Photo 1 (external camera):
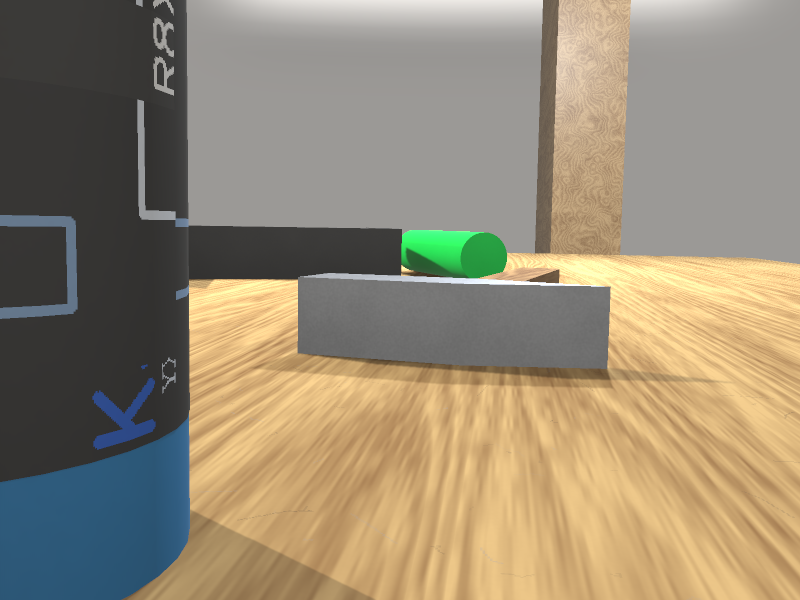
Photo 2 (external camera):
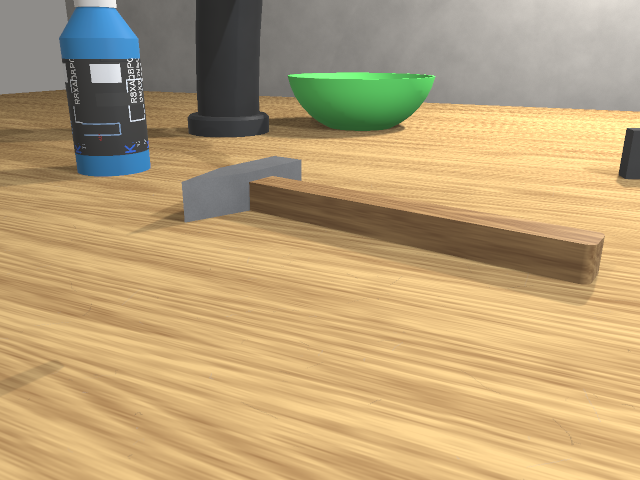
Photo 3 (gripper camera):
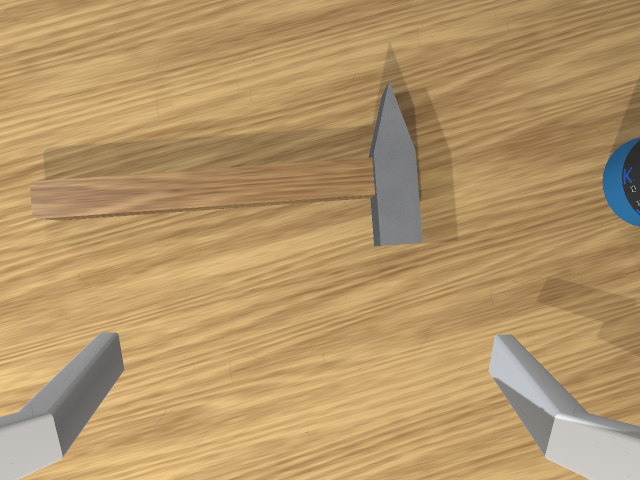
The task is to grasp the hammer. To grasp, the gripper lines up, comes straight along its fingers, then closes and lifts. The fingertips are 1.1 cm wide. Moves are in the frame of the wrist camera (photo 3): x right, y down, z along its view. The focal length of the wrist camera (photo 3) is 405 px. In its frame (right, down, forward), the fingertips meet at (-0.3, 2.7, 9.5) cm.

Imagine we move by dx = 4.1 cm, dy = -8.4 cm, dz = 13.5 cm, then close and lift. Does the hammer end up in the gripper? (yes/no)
yes

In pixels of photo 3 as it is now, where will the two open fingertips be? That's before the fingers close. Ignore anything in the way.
(310, 137) and (463, 139)

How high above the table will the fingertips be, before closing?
0.7 cm
